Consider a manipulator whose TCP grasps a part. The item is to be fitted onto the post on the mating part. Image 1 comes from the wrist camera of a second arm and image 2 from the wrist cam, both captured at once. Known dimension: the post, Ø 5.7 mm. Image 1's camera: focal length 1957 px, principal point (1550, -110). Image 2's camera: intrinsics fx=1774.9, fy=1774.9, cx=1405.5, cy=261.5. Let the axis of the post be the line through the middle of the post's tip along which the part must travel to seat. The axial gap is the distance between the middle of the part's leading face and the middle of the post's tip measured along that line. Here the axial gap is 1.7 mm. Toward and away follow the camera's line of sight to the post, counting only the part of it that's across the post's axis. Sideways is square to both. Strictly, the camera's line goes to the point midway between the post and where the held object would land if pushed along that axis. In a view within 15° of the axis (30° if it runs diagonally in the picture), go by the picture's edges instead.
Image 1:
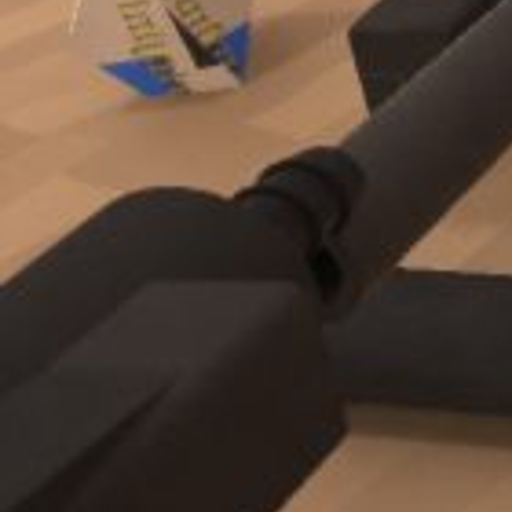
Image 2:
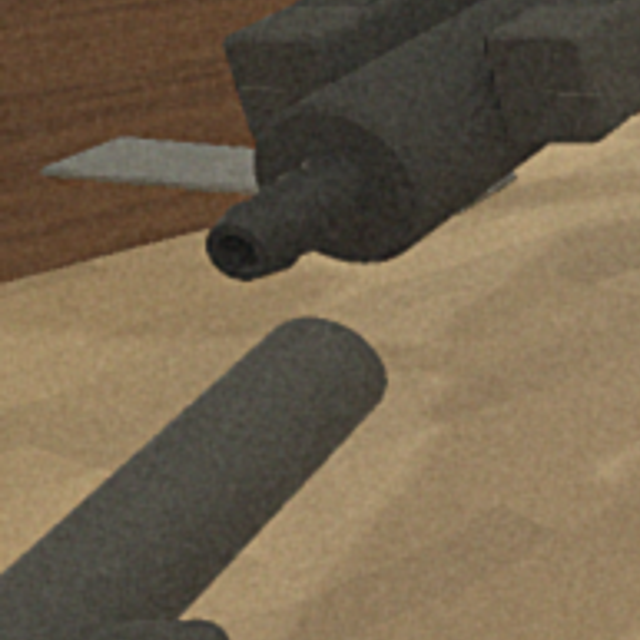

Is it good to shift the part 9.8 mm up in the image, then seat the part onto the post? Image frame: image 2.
Not yet. Swing the part's back end 4 deg up in the image, pivoting on its leading end. Then make that move, and push it straight on.
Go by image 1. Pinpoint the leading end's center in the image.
(292, 274)
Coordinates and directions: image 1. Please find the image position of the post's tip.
(329, 177)
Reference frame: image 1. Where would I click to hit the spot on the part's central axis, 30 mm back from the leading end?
(497, 79)
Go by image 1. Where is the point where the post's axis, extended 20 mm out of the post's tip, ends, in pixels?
(491, 36)
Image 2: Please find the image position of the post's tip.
(236, 253)
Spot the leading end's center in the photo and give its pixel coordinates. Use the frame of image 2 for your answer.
(326, 367)
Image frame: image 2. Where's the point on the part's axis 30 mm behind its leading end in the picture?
(51, 637)
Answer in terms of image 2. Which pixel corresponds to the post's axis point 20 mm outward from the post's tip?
(24, 390)
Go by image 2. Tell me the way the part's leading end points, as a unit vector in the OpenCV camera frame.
[-0.02, -0.46, 0.89]
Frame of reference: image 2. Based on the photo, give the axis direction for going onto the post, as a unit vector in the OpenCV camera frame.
[0.04, -0.42, 0.91]
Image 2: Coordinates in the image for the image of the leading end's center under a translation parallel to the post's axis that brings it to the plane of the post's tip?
(341, 355)
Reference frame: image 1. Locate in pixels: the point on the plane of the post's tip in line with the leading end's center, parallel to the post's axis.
(276, 289)
